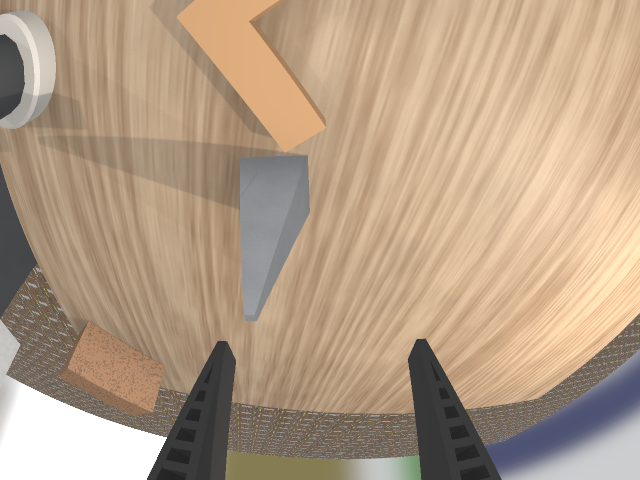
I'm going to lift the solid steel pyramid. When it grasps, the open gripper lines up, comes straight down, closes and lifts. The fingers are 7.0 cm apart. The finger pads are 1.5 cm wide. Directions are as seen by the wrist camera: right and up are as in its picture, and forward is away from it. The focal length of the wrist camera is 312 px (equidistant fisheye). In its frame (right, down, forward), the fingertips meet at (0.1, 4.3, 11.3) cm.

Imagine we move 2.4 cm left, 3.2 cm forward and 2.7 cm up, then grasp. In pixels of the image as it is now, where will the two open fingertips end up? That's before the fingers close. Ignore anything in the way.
(201, 273) and (345, 274)

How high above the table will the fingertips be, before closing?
8.1 cm

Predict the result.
It's held firmly, and lifts cleanly.

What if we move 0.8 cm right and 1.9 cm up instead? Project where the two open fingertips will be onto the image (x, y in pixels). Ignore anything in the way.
(249, 304) and (433, 300)

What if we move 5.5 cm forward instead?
(258, 317) and (384, 316)

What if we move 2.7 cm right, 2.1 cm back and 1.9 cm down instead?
(299, 425) and (490, 406)

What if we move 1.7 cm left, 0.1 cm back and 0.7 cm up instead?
(188, 332) and (369, 335)

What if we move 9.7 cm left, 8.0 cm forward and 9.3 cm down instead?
(152, 414) and (235, 426)

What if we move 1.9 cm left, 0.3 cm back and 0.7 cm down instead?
(186, 365) and (363, 371)

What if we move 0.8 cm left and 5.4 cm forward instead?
(244, 317) and (370, 317)

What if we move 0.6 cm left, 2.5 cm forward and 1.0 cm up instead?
(233, 312) and (385, 312)
